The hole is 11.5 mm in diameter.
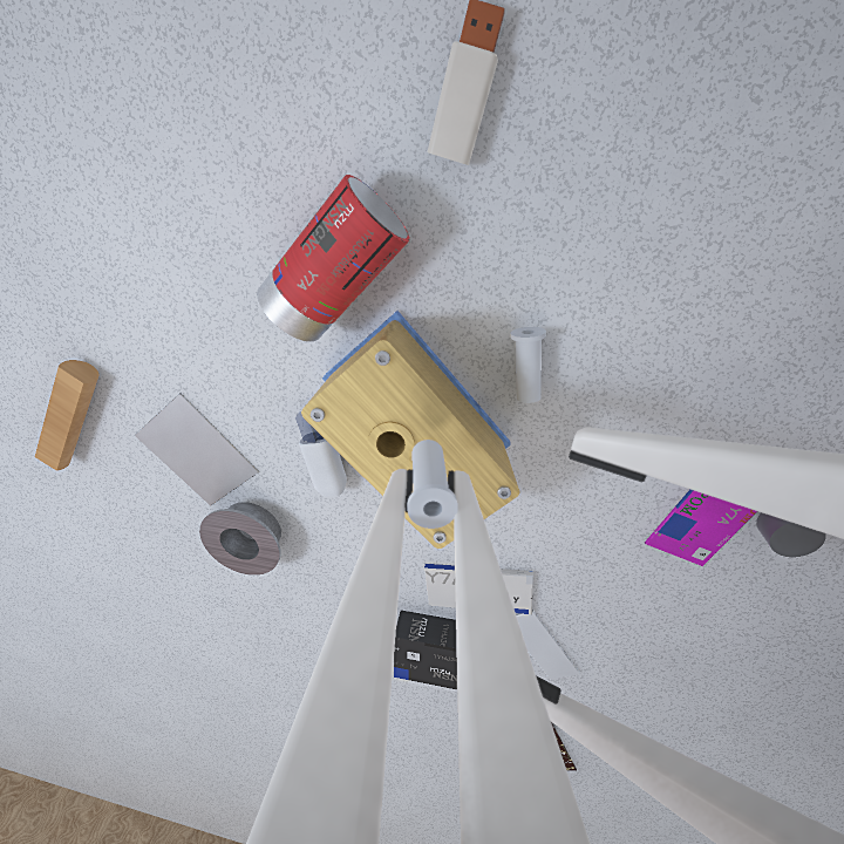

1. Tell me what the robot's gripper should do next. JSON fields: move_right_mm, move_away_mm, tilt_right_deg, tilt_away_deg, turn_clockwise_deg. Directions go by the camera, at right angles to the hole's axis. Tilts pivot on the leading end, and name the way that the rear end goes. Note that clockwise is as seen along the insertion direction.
{"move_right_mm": -14.1, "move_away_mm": 5.2, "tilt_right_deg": -5, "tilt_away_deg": -5, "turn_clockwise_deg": 0}
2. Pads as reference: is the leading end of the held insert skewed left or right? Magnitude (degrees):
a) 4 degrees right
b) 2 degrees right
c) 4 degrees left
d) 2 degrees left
c
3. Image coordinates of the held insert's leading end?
[427, 453]
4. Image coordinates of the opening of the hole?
[390, 444]
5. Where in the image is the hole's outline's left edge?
[376, 442]
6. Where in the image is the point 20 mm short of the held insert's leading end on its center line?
[430, 485]
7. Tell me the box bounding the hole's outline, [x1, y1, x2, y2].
[376, 431, 405, 457]
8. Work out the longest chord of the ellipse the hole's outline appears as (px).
29 px
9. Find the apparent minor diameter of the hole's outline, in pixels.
26 px
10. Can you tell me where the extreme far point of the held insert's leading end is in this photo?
[425, 466]
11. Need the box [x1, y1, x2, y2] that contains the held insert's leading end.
[412, 439, 442, 466]
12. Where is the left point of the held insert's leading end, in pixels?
[412, 451]
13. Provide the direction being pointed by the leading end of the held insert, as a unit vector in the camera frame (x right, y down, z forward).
[-0.04, -0.46, 0.89]
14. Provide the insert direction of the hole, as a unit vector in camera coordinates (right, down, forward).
[0.03, -0.36, 0.93]
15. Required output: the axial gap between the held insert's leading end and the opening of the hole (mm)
14.0 mm
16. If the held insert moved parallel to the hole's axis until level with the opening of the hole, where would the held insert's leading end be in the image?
[428, 437]
